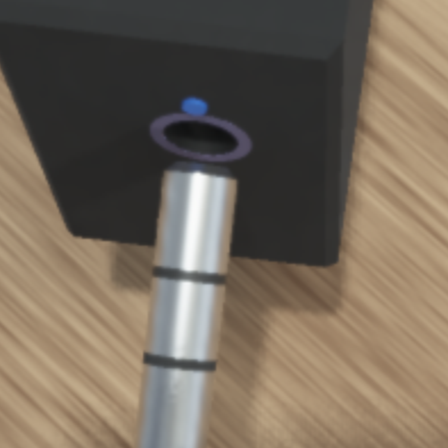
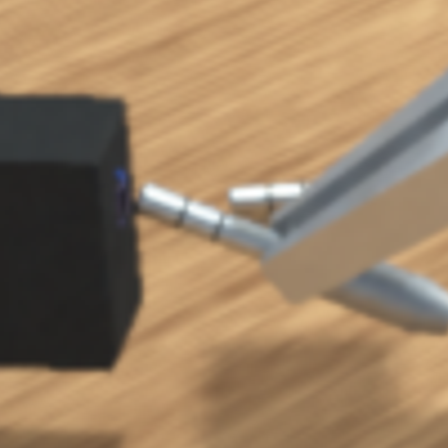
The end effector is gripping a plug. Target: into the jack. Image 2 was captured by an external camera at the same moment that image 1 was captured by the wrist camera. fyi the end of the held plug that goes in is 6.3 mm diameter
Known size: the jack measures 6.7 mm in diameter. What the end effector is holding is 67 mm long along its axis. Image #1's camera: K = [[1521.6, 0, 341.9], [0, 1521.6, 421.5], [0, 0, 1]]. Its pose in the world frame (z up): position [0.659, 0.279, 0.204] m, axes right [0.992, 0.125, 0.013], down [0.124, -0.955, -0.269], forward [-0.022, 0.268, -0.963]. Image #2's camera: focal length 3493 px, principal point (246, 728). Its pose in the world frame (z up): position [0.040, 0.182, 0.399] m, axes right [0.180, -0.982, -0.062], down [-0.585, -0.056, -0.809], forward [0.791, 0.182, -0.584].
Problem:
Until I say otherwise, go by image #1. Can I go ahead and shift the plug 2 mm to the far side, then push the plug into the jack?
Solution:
No. Tilt the plug's rear end 2.9° left and 21.8° to the near side, pivoting on its tip. Then make that move, and guide it straight in.
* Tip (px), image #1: (202, 164)
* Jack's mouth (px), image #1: (200, 137)
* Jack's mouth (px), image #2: (122, 204)
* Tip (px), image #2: (138, 196)
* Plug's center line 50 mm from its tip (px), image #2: (374, 288)
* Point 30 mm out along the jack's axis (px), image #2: (271, 208)
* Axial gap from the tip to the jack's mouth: 3 mm
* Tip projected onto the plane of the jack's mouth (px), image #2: (122, 196)
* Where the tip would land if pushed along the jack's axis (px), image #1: (207, 131)
